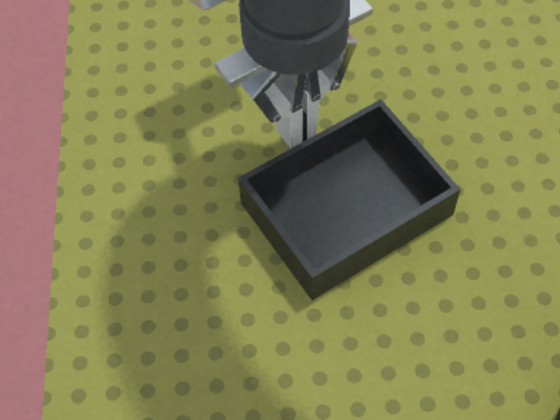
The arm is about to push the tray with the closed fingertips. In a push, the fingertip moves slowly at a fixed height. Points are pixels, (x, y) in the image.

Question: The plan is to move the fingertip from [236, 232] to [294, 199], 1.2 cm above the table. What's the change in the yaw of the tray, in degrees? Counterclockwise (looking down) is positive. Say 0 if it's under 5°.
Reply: -6
